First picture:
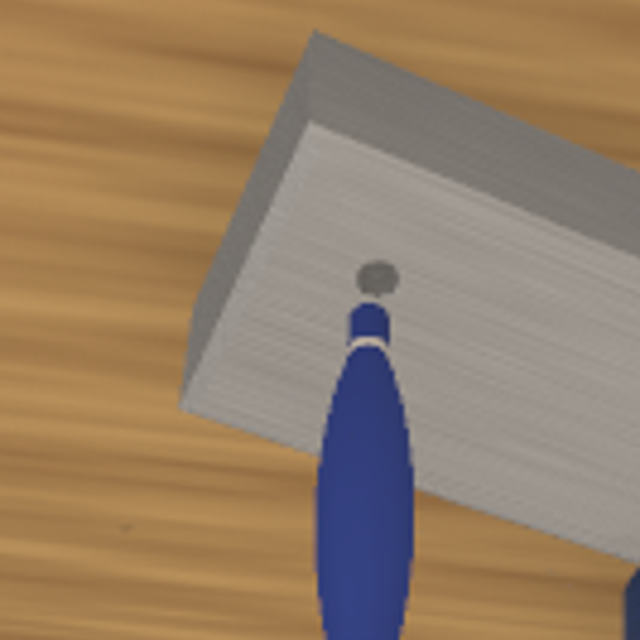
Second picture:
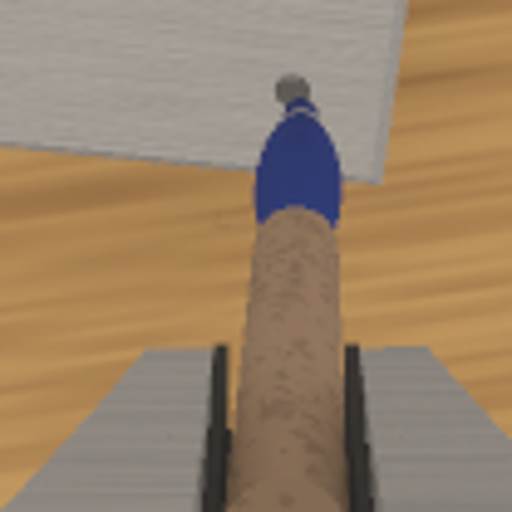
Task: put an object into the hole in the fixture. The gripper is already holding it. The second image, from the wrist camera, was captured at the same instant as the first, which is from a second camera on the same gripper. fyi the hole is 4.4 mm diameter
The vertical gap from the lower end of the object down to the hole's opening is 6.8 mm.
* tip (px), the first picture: [368, 317]
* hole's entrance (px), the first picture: [377, 280]
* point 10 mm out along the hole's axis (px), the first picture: [379, 338]
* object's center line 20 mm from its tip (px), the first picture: [365, 471]
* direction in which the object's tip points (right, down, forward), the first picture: [0.02, -0.81, 0.58]
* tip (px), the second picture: [300, 114]
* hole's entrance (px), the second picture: [291, 91]
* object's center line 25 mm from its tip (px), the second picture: [298, 185]
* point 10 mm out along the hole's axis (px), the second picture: [292, 126]
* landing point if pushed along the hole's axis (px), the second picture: [300, 90]
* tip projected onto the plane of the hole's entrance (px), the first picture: [368, 278]

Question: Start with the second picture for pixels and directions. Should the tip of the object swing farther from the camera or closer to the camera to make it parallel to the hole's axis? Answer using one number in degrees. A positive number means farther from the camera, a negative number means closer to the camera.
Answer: -8

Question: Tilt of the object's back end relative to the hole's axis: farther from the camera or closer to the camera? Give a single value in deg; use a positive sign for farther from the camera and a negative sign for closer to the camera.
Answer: -8

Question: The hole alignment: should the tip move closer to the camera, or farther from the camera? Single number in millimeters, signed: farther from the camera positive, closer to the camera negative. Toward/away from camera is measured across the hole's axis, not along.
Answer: 0.1
